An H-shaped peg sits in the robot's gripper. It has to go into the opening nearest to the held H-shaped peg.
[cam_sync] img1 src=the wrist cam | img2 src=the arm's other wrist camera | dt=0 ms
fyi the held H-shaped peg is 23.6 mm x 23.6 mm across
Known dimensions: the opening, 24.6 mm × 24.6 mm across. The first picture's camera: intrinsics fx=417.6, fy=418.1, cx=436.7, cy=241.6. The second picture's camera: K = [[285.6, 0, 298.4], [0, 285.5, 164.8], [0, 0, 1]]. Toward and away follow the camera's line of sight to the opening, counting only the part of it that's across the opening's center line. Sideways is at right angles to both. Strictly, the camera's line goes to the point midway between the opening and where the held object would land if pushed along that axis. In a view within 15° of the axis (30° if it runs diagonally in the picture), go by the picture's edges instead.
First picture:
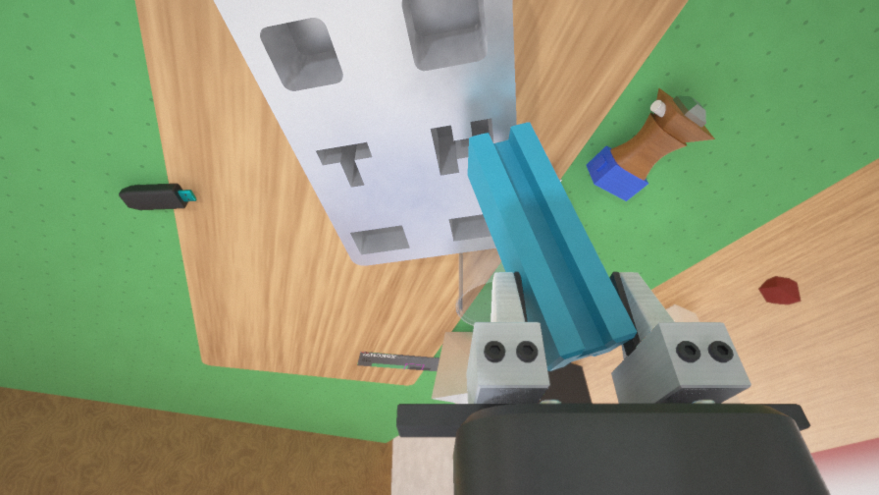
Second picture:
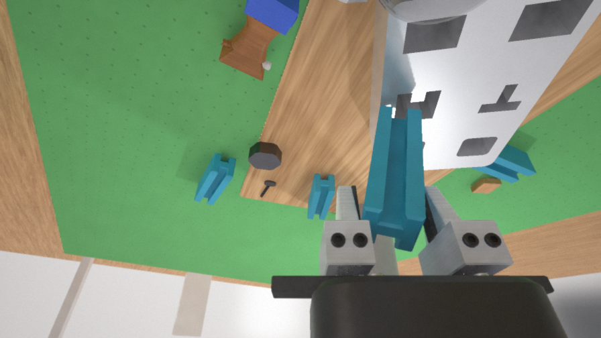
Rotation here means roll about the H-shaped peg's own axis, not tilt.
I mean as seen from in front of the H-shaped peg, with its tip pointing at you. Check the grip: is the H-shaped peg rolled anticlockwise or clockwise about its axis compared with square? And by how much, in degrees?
2 degrees clockwise
